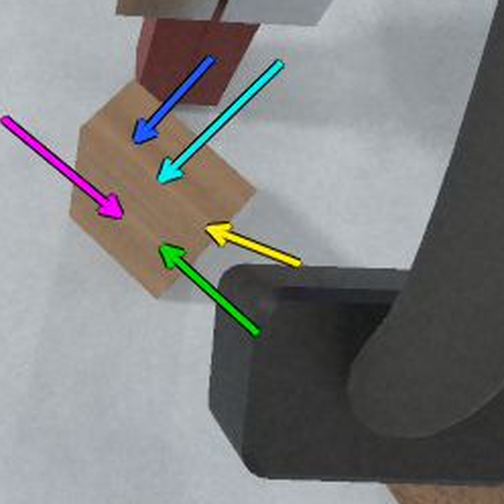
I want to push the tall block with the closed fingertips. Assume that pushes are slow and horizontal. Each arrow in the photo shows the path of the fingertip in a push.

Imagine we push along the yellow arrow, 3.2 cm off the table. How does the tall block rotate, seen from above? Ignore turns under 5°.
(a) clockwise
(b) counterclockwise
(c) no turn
c
